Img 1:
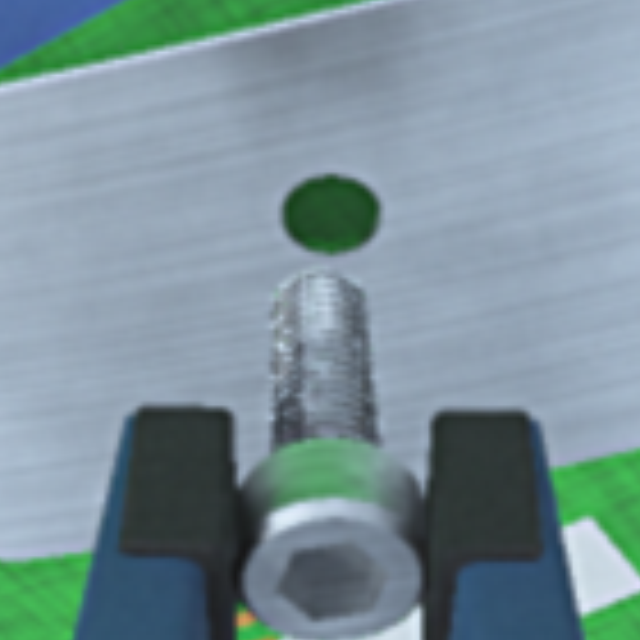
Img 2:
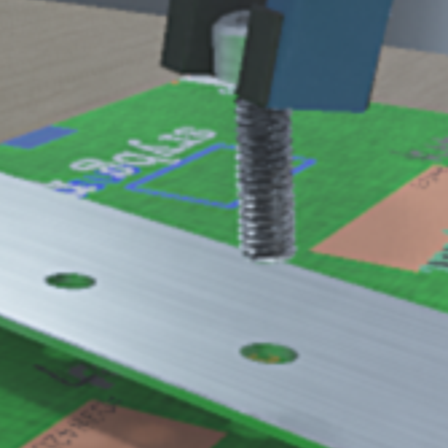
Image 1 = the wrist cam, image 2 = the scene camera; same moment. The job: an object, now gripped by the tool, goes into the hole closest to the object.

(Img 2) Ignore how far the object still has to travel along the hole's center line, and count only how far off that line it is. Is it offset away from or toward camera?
Toward
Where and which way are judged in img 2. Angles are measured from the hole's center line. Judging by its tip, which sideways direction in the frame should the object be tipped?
Left
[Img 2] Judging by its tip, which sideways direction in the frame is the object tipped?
Right
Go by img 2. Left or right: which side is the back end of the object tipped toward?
Left
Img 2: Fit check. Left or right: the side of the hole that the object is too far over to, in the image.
Left
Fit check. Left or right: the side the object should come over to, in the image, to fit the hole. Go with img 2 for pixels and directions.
Right
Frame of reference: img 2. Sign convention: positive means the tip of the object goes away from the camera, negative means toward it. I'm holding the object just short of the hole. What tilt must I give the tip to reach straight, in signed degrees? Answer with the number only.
-4
